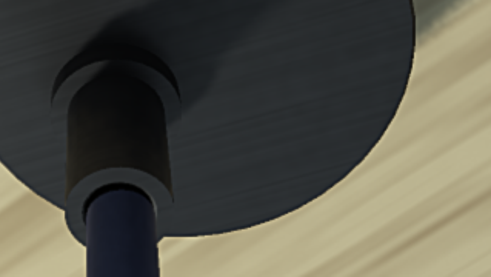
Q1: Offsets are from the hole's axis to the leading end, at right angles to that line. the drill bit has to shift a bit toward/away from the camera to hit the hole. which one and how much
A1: away, 3.4 mm

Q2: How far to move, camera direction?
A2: 3.4 mm away from the camera.
